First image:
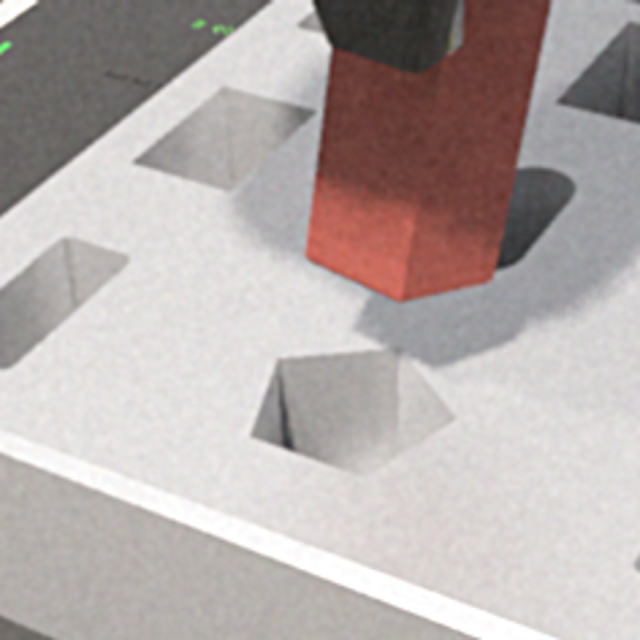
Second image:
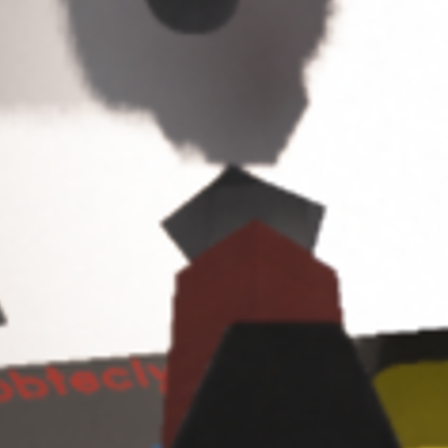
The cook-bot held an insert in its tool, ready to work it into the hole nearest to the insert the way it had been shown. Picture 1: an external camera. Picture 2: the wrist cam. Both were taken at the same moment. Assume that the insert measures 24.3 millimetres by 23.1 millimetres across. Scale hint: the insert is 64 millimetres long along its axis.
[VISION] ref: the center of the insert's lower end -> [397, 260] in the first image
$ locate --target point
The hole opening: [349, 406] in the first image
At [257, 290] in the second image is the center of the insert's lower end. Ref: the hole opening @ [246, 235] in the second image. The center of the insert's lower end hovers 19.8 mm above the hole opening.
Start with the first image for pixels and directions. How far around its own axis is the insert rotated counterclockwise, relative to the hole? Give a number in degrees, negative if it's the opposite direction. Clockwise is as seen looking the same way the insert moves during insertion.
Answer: -8
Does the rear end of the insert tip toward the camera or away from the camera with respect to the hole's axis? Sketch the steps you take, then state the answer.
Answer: If it were straight, the insert would be seen about 56° from end-on
It's seen about 65° from end-on
Its rear end leans 65 - 56 = 9° away from the camera, so its tip points toward the camera
Answer: Away
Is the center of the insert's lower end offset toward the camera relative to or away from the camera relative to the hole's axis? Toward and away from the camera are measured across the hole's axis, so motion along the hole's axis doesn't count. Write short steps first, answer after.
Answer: The first image: tip at [397, 260], hole at [349, 406]
The second image: tip at [257, 290], hole at [246, 235]
Let g be the gap along the axis, d the offset away from the first image's camera, and s the offset to the right in the first image
s ≈ 6.3 mm
In the first image it looks 18.6 mm out along the axis: 0.78 g + 0.63 d - 0.01 s = 18.6
In the second image it looks 8.0 mm out along the axis: 0.69 g - 0.57 d - 0.45 s = 8.0
Solving: g = 19.9 mm, d = 5.0 mm
Answer: Away
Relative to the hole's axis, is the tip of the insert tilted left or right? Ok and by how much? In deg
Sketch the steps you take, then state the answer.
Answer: Tip at [397, 260]
20 mm back along its center line: [422, 109]
If it were straight, that would be at [400, 117]
The difference has a component of 23.1 px right
At about 8.27 px/mm, that's 23.1 / 8.27 = 2.8 mm
Its rear end leans asin(2.8 / 20) = 8° that way, so its tip points left
Answer: Left, 8°
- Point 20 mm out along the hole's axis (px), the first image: [348, 282]
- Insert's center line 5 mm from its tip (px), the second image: [257, 310]
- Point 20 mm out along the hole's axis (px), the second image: [244, 326]
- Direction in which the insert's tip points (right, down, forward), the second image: [-0.04, -0.70, 0.71]
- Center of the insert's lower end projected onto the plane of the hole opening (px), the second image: [258, 198]
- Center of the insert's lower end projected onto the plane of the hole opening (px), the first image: [395, 383]
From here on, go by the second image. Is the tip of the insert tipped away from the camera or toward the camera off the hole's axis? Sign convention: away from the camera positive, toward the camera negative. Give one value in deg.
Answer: +11
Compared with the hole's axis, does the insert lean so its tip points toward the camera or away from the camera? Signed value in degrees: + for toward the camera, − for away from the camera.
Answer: -11
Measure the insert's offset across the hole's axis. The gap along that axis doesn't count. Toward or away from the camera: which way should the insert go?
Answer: Away from the camera
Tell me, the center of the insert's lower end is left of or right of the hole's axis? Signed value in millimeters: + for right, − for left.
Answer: +1.8
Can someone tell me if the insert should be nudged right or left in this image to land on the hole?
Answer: It should be nudged left.
